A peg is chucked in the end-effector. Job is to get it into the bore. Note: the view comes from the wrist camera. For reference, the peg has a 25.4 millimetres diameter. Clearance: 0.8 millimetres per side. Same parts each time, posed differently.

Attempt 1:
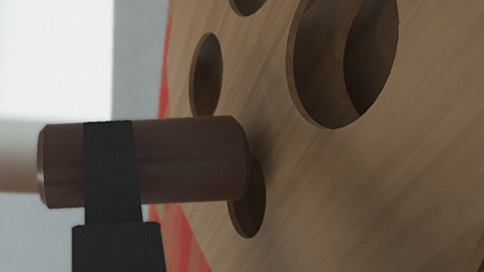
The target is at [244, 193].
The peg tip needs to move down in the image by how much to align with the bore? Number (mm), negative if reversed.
10.9

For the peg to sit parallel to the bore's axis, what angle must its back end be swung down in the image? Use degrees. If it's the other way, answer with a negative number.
-5

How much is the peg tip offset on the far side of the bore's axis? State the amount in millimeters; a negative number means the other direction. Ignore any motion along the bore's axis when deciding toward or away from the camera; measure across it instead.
-5.5

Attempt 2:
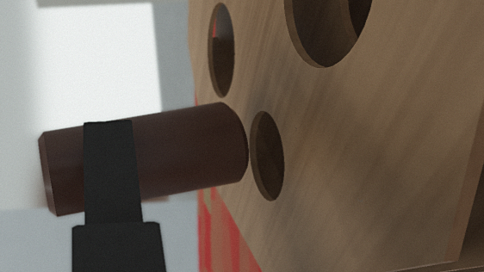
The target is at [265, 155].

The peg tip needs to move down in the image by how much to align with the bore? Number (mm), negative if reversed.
4.9

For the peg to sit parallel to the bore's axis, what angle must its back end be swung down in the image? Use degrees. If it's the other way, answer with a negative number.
-7

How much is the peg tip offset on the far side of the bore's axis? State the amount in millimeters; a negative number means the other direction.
4.0

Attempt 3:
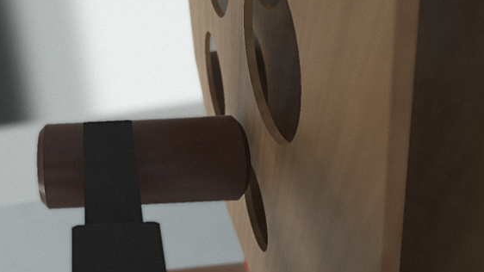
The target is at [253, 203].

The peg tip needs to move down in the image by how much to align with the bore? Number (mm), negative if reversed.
14.0

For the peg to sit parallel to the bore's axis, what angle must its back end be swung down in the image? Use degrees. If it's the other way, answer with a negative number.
4

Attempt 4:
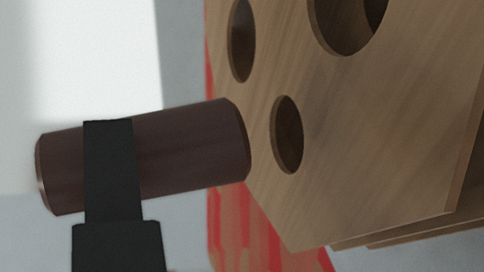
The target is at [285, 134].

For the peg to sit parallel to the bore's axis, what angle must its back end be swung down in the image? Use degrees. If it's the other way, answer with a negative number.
-8

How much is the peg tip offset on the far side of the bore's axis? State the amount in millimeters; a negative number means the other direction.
-18.7

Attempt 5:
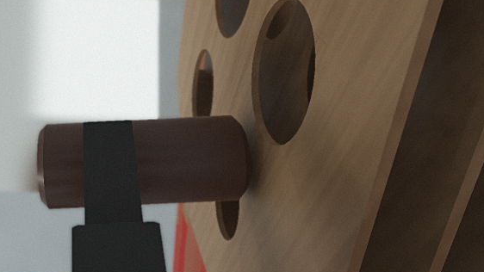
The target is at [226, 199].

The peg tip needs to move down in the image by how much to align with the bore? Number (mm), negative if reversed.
13.6

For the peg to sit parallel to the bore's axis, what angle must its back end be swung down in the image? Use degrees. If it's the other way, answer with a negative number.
-5

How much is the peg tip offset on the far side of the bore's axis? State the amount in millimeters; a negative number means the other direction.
-20.9

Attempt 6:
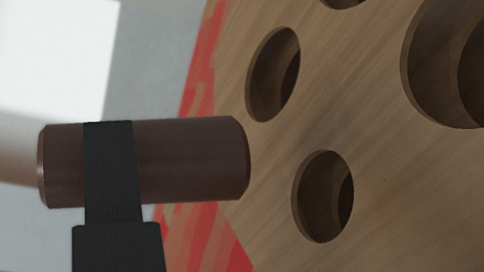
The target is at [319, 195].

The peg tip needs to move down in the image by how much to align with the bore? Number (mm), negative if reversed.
6.3

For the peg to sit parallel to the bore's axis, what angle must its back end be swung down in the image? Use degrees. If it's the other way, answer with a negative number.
-14

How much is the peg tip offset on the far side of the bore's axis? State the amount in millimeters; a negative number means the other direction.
7.8
